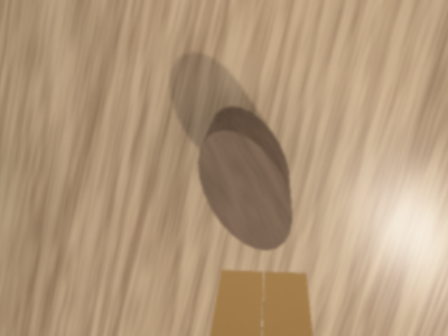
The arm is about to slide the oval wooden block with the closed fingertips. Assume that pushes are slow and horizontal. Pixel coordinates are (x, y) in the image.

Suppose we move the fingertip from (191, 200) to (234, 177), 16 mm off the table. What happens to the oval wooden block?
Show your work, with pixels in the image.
In the image, it goes mostly right.
The center of mass is at (248, 173).
The push's line passes through the center of mass.
Pushing right, through the center of mass, slides it with almost no turn.
Answer: It slides along with almost no turn.
